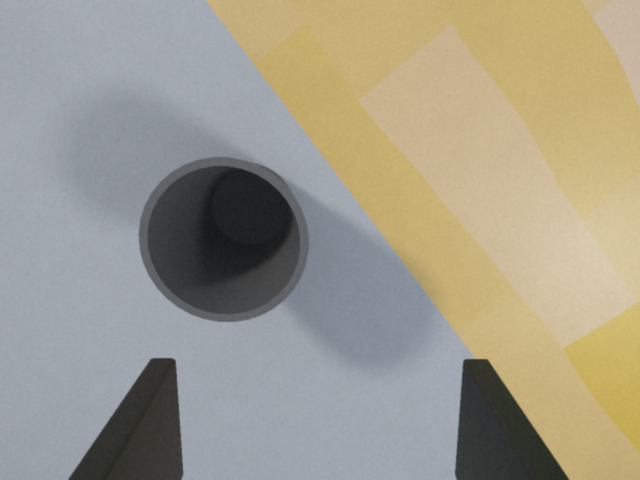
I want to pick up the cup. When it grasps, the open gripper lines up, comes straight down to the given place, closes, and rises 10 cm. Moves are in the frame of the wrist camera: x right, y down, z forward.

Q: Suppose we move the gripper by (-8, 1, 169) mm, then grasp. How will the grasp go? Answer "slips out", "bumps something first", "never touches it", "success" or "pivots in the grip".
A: bumps something first

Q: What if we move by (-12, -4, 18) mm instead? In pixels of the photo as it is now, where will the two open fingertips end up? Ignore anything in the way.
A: (143, 368) and (372, 368)
